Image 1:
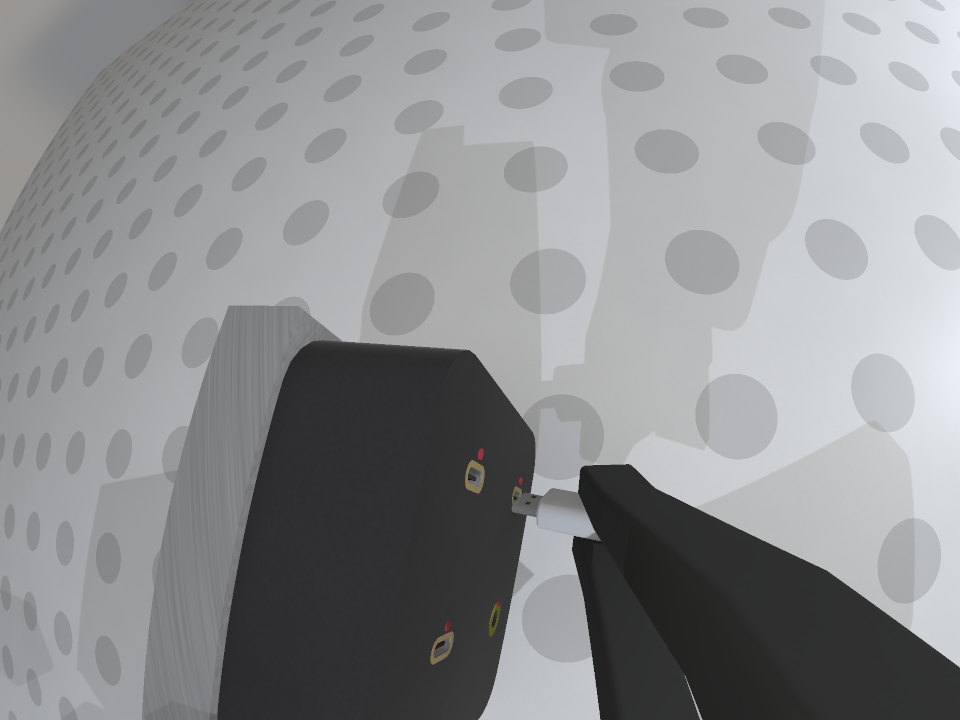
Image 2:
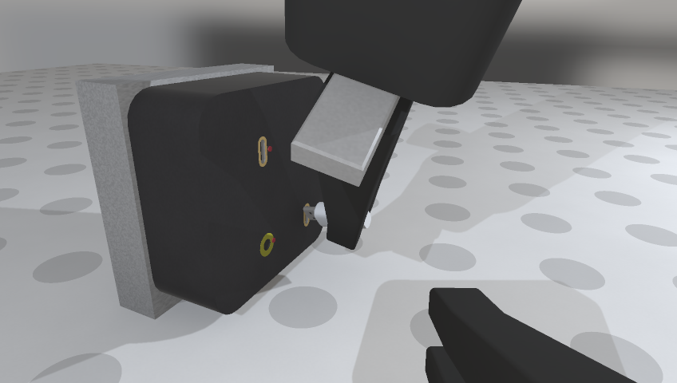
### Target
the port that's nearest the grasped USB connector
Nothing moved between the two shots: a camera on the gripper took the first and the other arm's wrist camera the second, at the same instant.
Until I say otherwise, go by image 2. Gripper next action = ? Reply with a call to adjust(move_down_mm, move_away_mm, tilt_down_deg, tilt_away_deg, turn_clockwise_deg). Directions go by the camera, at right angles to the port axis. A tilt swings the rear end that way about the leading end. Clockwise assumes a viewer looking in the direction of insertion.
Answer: adjust(0.9, 1.7, 6, 8, 32)
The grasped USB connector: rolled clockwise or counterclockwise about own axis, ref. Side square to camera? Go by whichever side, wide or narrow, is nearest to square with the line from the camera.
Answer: clockwise
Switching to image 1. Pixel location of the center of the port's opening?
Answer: [517, 497]
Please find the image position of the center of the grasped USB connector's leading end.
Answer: [518, 501]
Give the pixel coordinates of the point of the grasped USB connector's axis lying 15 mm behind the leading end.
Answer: [576, 513]
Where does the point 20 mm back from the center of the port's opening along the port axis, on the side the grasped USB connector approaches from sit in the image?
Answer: [597, 508]
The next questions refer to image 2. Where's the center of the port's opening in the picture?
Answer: [306, 214]
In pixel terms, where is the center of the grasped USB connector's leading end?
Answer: [307, 212]
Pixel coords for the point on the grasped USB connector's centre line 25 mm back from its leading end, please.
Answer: [357, 216]
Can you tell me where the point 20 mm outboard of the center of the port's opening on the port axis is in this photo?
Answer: [347, 223]
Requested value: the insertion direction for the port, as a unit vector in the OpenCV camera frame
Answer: [-0.90, -0.17, 0.39]
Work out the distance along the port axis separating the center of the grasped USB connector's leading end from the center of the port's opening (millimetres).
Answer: 0.8 mm
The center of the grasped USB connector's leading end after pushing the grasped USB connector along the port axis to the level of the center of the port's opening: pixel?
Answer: [305, 212]
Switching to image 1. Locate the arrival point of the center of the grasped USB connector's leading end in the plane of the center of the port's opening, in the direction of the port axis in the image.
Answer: [515, 501]
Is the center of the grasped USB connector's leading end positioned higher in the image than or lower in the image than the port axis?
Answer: lower
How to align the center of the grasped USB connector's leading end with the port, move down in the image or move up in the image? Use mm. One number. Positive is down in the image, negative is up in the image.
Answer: -1.0
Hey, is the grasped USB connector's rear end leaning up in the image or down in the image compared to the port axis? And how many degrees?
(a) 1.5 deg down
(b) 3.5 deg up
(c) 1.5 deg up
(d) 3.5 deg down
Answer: d
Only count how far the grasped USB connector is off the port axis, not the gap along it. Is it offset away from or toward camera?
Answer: Toward
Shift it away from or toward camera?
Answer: Away
